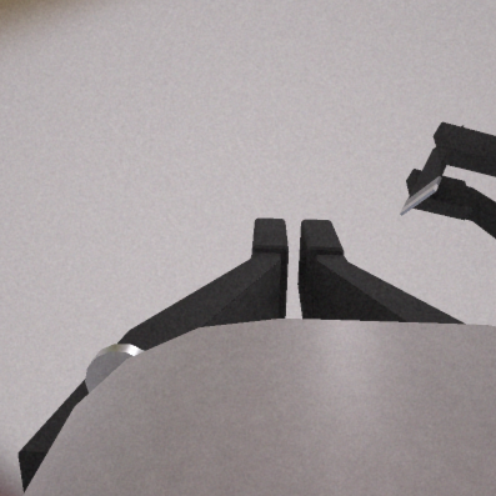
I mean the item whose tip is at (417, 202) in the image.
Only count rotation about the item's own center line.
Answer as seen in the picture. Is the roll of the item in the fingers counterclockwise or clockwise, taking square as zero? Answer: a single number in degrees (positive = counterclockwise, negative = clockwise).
-19
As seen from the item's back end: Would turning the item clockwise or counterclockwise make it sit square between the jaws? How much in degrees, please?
19° clockwise
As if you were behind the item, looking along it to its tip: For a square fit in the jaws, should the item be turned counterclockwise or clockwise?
clockwise
